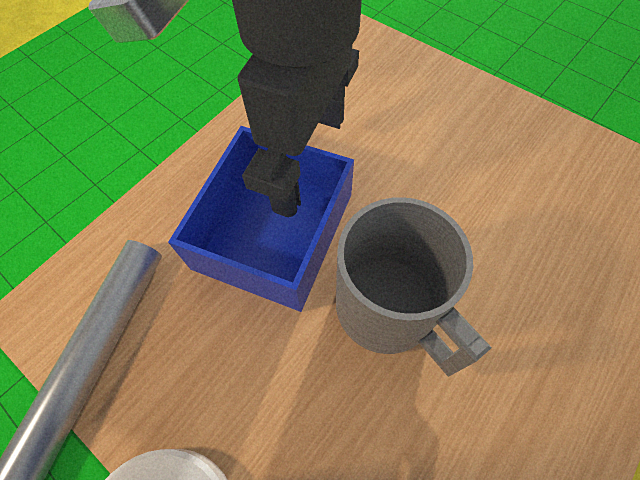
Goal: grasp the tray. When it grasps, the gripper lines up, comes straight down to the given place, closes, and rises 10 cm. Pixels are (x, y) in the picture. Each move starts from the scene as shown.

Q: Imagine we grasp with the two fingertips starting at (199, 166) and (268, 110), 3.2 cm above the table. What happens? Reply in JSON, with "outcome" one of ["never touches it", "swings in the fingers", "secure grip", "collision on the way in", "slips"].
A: {"outcome": "slips"}

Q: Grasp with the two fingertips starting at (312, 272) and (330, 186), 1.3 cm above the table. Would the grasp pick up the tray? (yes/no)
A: no

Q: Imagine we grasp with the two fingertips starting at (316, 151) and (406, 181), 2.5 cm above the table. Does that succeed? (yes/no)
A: no

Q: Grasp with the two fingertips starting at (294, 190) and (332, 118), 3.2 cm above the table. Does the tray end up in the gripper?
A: Yes.

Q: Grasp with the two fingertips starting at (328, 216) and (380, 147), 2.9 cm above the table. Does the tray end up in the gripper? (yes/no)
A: no

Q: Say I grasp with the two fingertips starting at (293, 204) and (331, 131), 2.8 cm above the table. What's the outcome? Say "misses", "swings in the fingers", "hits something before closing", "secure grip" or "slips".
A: secure grip

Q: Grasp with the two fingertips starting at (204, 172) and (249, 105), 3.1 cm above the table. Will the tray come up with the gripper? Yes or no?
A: No

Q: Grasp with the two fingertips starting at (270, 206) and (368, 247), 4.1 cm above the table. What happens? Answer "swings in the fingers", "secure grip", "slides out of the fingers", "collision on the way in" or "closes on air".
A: collision on the way in
